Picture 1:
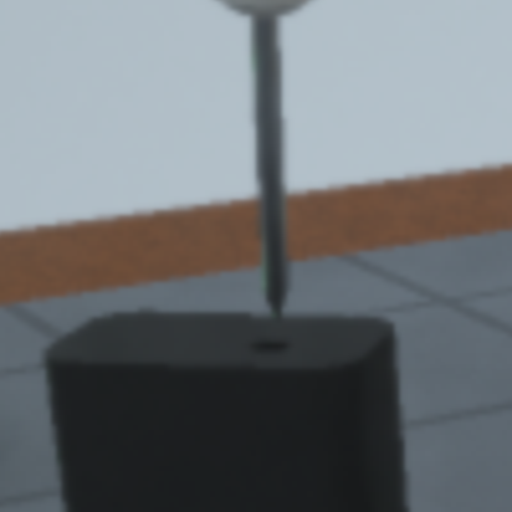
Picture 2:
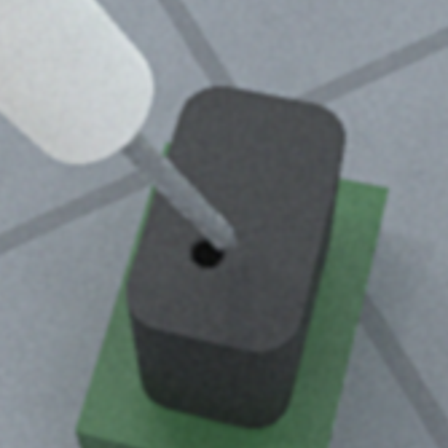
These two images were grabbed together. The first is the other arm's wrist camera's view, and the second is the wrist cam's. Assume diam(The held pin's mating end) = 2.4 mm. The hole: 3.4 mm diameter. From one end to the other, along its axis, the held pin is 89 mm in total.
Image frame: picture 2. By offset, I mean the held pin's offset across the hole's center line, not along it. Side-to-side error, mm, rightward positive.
3 mm
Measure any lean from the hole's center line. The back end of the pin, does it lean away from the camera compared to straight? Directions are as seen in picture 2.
No
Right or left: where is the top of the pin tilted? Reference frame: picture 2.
left
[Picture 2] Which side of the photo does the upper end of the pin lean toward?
The left.
